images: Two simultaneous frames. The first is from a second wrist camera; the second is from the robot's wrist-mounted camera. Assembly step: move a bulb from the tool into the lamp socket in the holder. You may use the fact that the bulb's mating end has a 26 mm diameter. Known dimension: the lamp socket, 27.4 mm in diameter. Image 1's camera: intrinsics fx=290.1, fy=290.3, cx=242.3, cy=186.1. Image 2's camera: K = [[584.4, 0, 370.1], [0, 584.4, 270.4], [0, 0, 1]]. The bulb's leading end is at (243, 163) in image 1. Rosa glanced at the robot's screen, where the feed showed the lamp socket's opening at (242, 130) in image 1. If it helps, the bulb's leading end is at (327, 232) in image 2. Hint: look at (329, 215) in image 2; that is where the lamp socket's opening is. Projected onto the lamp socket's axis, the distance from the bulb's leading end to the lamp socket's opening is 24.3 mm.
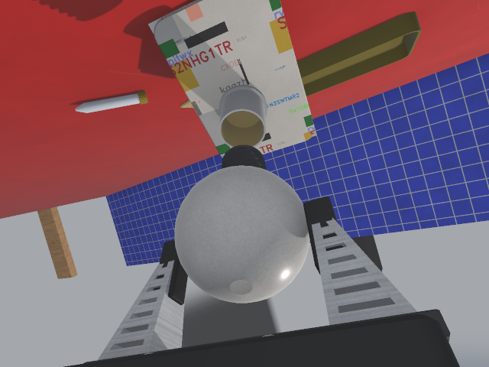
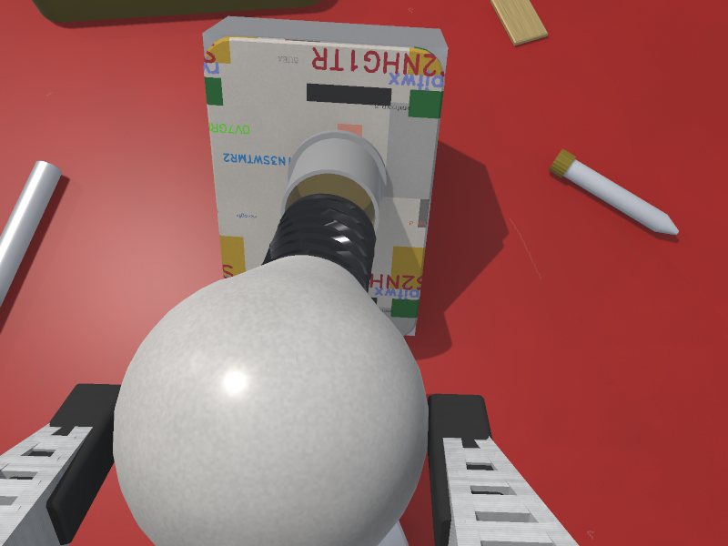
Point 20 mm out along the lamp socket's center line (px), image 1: (241, 149)
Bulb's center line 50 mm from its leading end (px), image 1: (242, 218)
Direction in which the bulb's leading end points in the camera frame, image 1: [0.01, -0.55, 0.83]
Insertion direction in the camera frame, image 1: [0.02, -0.68, 0.73]
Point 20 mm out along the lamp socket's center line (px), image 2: (323, 248)
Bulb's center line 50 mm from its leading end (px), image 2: (287, 383)
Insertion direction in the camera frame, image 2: [0.03, -0.53, 0.85]
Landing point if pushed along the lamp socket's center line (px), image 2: (335, 194)
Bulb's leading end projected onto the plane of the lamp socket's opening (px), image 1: (244, 140)
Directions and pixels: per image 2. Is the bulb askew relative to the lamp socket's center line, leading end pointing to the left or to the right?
Right
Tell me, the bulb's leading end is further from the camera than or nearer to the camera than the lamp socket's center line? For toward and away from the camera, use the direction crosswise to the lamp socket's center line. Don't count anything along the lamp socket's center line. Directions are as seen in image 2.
Nearer
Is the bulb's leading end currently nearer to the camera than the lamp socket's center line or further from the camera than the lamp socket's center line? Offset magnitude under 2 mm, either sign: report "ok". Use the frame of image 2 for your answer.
Nearer
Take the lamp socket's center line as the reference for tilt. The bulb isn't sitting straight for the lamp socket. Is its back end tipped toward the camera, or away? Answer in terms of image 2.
Away
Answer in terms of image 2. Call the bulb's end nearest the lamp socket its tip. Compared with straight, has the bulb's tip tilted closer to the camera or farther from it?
Closer to the camera.
